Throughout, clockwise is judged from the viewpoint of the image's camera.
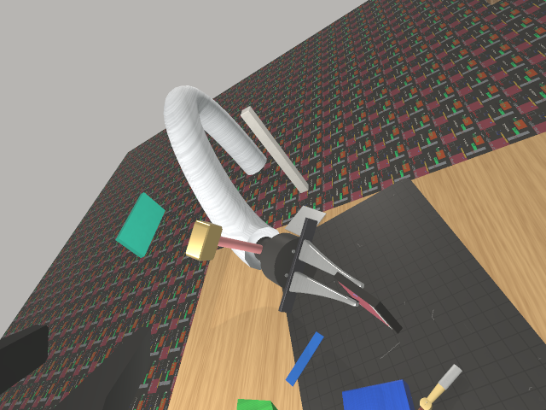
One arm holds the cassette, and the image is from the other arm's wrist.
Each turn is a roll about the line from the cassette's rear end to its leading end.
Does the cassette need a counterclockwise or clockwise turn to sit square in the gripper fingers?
Counterclockwise
